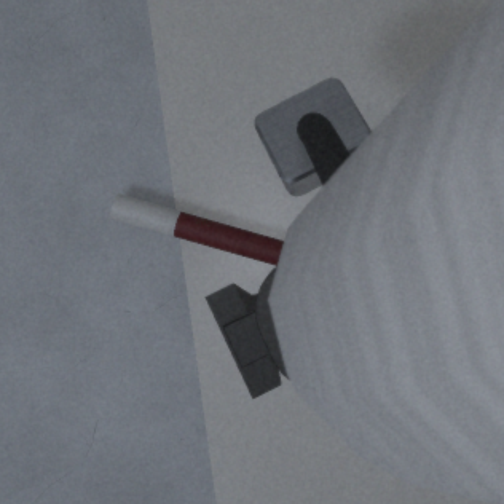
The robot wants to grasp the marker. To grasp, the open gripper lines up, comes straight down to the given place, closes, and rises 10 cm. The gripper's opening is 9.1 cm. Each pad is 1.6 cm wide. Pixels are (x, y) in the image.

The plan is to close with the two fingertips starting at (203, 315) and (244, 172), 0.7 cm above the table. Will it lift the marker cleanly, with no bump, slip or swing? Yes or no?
Yes
